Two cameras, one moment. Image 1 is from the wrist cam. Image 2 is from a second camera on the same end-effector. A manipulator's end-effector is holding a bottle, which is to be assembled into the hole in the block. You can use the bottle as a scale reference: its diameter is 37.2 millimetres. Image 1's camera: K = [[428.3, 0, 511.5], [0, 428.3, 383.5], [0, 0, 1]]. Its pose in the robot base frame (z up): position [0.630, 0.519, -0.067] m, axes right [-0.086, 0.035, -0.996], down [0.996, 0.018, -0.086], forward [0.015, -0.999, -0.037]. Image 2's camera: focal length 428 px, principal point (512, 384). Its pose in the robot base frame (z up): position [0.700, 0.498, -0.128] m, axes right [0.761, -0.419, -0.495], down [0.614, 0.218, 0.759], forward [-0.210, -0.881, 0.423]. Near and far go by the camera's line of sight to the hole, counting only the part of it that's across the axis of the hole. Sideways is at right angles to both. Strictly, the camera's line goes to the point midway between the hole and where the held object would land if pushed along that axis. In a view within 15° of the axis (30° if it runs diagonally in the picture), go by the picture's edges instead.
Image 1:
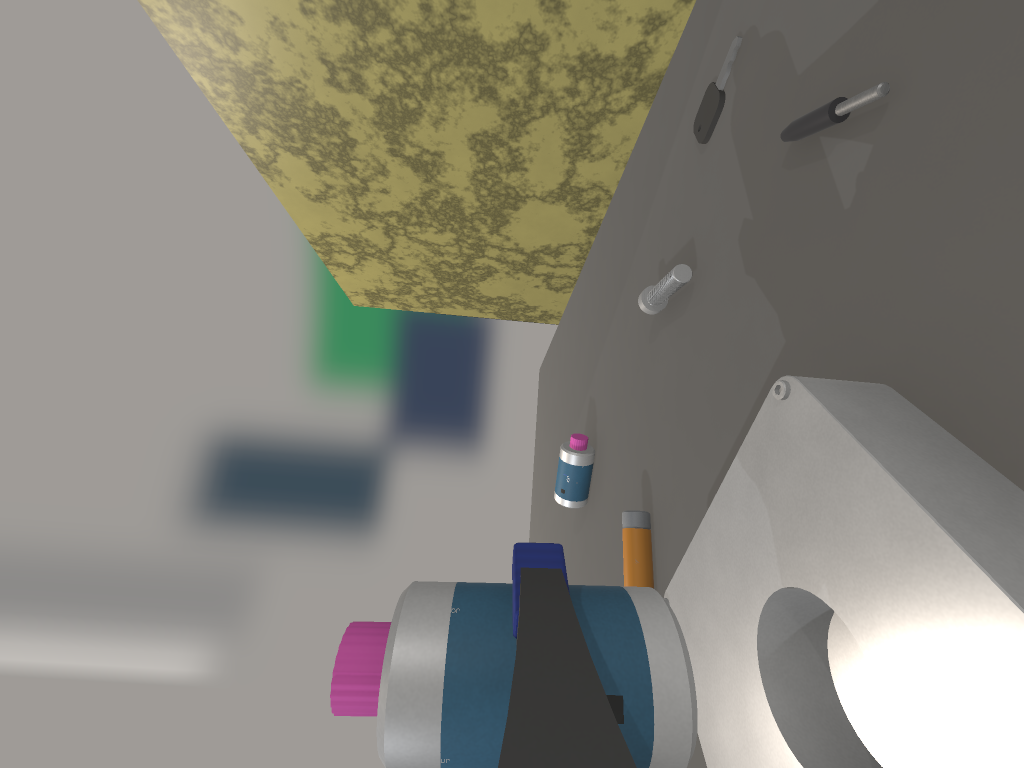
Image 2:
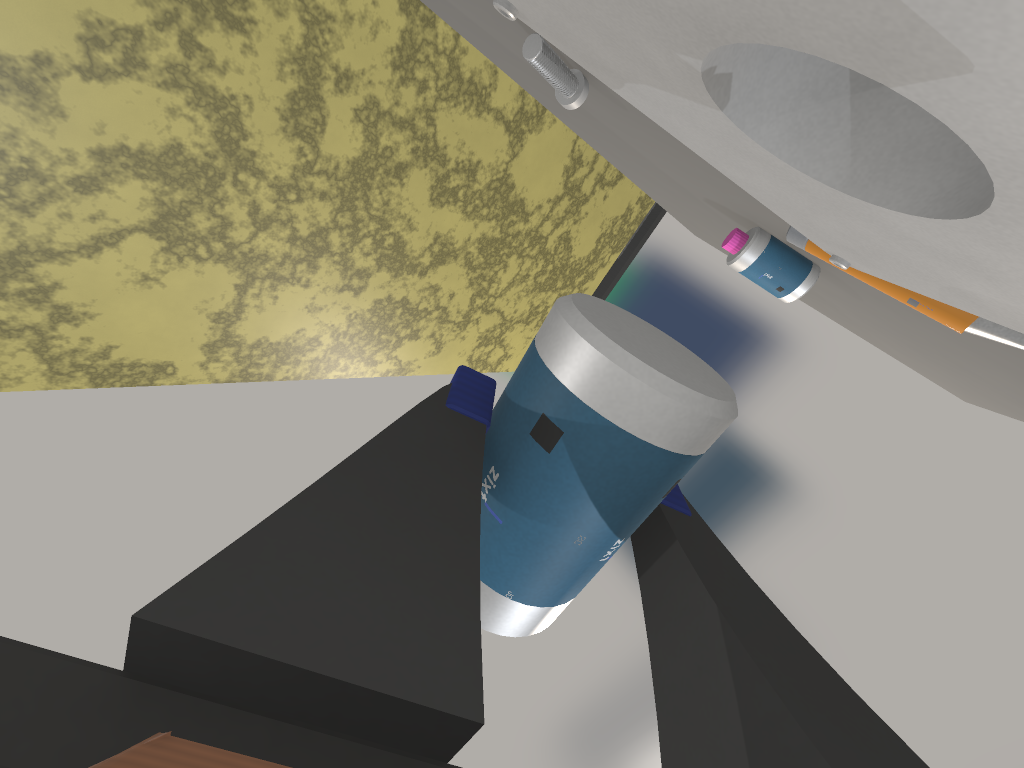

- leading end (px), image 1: (665, 672)
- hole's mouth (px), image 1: (809, 681)
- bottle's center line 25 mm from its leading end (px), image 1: (562, 670)
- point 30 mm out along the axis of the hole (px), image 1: (691, 673)
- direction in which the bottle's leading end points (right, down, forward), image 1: [1.00, 0.04, 0.03]
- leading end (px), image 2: (651, 342)
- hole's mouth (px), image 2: (825, 139)
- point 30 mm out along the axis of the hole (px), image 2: (688, 310)
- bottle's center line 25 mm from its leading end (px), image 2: (578, 443)
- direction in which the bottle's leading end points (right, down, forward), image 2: [0.46, -0.79, -0.42]
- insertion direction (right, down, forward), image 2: [0.50, -0.76, -0.42]
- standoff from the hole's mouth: 37.6 mm
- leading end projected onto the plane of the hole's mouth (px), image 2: (820, 129)
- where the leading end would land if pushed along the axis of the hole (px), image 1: (816, 681)
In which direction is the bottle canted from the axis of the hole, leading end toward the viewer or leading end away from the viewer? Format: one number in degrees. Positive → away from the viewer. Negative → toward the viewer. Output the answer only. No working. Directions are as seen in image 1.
-2
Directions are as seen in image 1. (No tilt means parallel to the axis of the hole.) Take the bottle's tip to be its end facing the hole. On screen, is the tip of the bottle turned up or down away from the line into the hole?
up
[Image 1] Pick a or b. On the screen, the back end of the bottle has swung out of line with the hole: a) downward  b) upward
a
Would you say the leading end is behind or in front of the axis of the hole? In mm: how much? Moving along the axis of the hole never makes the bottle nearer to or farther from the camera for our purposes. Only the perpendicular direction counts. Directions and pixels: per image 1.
2.7 mm in front
